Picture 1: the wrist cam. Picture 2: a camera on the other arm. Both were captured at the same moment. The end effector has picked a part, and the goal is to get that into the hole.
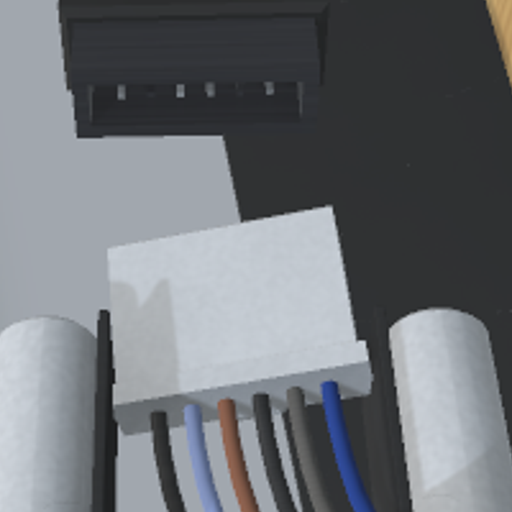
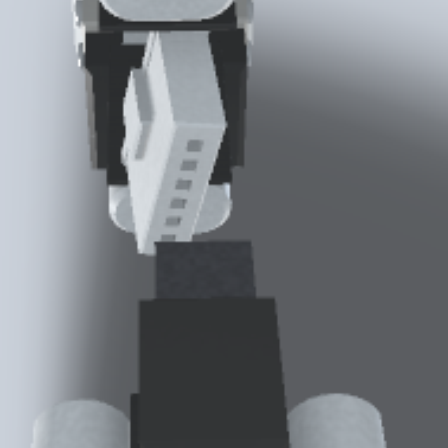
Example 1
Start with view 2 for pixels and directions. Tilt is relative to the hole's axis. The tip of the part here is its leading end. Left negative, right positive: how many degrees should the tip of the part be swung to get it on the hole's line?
-6°
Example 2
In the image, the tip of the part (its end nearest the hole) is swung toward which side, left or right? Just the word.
right
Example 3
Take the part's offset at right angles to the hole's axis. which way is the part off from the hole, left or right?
left
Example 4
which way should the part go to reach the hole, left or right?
right
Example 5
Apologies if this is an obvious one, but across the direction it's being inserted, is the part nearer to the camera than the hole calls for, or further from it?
nearer
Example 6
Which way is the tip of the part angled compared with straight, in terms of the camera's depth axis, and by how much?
Away from the camera, 4°
